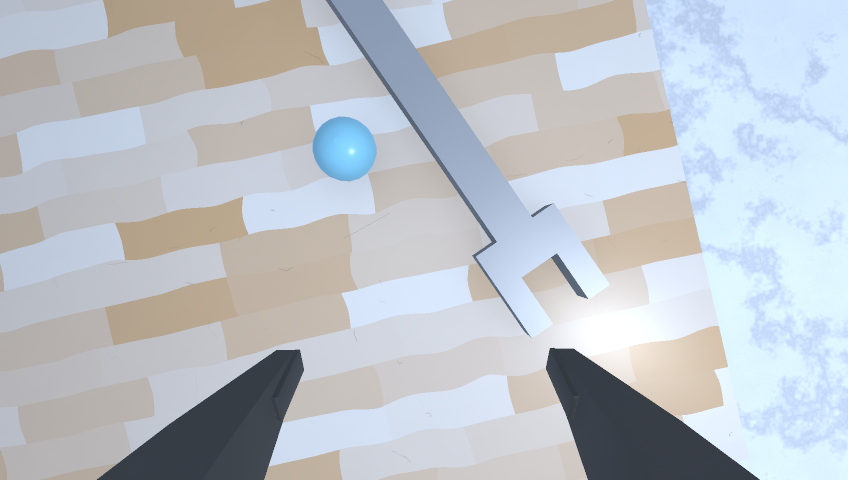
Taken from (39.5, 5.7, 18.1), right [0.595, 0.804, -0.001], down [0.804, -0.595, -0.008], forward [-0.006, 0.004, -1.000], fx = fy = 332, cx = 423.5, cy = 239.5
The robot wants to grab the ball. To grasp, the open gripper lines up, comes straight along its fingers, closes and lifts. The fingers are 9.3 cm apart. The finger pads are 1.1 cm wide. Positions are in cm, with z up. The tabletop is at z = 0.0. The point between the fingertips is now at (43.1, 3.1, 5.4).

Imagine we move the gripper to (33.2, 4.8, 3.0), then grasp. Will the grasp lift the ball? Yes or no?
No

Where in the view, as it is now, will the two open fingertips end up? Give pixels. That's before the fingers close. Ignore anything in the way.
(225, 143) and (428, 142)

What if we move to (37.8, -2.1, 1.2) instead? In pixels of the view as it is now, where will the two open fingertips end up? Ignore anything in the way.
(189, 306) and (372, 305)
